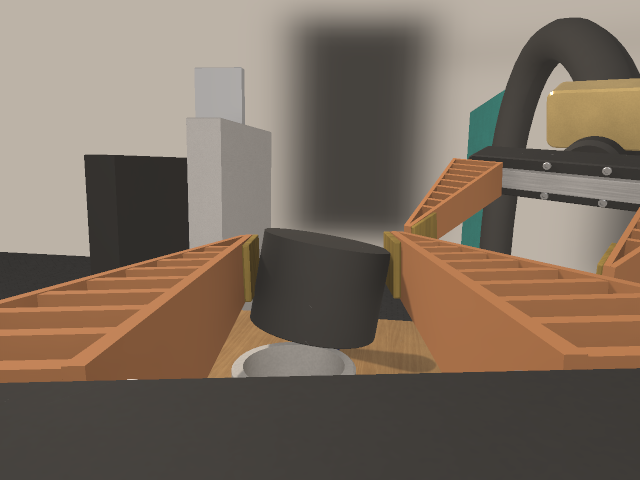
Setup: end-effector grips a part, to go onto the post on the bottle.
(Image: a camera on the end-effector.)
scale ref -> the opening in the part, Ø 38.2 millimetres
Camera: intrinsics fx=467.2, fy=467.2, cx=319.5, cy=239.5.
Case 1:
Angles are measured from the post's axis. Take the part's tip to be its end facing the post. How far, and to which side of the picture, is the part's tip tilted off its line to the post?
9° to the left

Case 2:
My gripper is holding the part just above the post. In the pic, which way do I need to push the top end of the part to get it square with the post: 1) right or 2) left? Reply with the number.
2

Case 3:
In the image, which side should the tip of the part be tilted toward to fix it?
Right

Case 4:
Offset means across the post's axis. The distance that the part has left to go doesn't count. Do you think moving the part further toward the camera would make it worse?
No

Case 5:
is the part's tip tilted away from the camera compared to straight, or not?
no

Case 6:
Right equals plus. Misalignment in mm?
5.5 mm
